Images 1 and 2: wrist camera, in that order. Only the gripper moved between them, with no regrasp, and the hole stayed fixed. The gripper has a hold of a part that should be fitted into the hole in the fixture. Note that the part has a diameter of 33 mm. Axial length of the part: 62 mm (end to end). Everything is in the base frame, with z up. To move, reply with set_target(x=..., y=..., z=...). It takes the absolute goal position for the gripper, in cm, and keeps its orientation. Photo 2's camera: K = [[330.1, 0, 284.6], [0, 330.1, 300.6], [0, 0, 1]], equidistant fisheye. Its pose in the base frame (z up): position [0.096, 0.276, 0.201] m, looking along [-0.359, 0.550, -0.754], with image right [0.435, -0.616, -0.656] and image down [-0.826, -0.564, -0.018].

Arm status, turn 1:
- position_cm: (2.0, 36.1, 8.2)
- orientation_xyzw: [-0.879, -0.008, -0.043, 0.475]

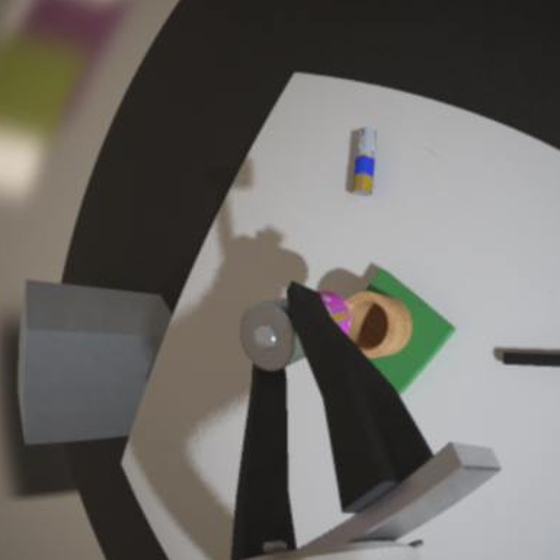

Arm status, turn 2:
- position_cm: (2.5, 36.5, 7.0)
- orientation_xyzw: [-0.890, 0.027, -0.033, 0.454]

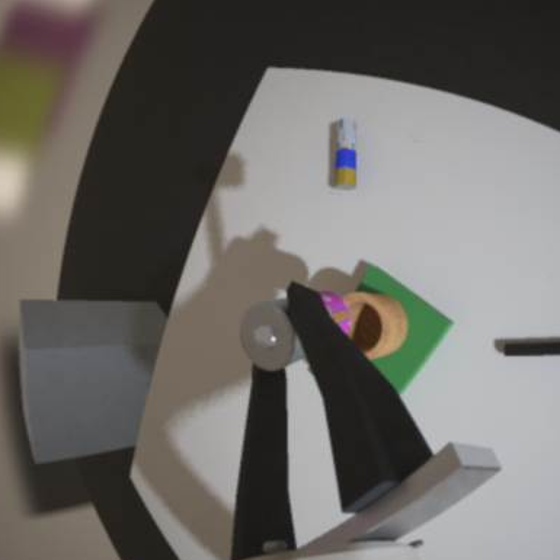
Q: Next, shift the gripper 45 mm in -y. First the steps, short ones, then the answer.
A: Now at (2.5, 36.5, 7.0)
Move by (0.0, -4.5, 0.0)
x: 2.5 + 0.0 = 2.5
y: 36.5 - 4.5 = 32.0
z: 7.0 + 0.0 = 7.0
So: set_target(x=2.5, y=32.0, z=7.0)
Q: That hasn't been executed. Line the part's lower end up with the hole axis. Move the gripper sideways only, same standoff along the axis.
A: set_target(x=2.4, y=35.4, z=7.0)
